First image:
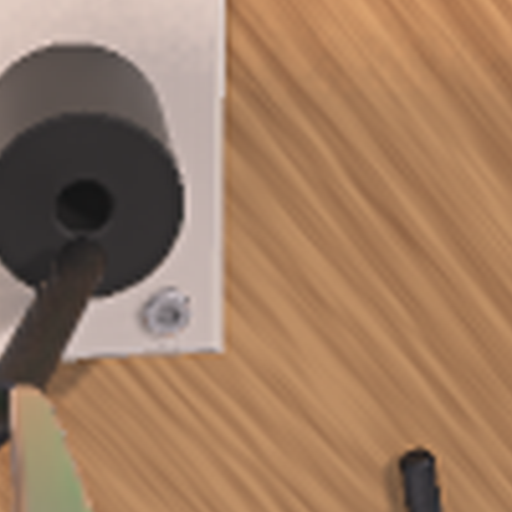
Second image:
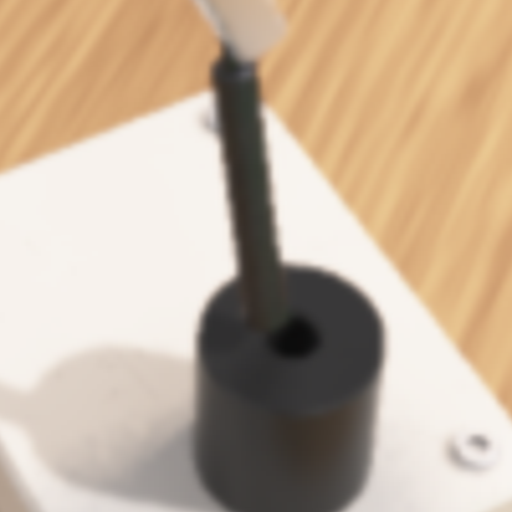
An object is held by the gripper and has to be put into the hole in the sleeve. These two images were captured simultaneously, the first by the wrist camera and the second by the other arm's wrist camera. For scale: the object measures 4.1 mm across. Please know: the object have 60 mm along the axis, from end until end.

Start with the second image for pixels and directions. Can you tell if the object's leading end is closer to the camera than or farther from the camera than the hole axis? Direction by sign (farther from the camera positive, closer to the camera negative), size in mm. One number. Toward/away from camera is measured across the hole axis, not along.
-1.4

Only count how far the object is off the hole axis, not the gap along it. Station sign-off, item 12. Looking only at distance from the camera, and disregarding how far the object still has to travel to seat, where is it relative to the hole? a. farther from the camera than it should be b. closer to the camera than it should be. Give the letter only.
b

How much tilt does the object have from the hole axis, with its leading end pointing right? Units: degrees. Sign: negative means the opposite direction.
+9

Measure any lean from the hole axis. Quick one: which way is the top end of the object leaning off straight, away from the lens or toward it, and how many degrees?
Away from the lens, 13°

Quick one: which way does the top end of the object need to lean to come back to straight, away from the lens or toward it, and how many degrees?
Toward the lens, 13°

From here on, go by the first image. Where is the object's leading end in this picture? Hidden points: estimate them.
(85, 256)

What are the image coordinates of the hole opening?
(83, 209)

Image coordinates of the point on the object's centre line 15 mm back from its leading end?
(43, 334)

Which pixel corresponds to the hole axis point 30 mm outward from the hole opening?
(110, 372)

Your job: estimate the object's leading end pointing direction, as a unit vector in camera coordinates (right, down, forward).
[0.23, -0.44, 0.87]

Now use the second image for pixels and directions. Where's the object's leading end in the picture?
(265, 320)

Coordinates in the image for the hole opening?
(291, 334)

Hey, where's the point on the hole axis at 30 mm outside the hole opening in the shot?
(309, 110)

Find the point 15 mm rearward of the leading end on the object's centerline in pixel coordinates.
(248, 183)

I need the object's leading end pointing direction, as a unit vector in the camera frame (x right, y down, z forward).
[0.14, 0.83, 0.55]

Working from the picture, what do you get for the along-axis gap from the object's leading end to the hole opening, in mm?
3.5

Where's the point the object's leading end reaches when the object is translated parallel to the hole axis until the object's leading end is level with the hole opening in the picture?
(264, 344)

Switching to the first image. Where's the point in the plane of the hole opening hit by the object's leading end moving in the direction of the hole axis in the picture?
(82, 240)

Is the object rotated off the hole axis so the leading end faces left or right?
right
